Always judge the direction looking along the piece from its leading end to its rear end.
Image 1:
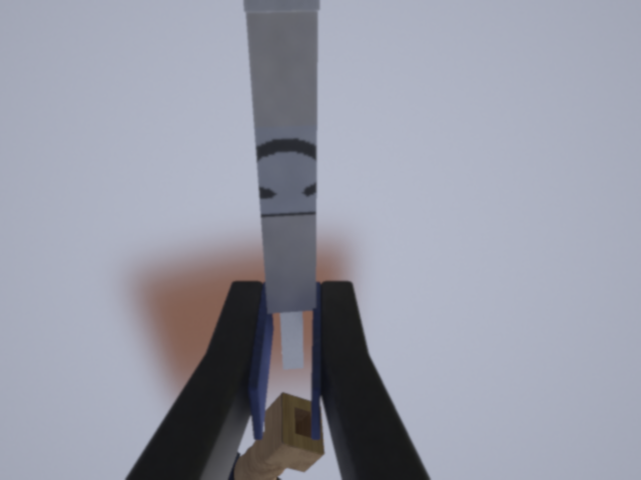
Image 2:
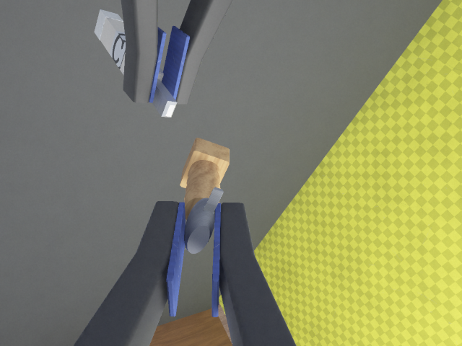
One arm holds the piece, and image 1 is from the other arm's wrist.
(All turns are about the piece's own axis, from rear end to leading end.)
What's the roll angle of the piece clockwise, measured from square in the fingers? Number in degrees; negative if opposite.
-20.3
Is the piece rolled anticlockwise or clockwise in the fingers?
anticlockwise
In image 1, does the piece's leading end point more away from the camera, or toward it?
toward
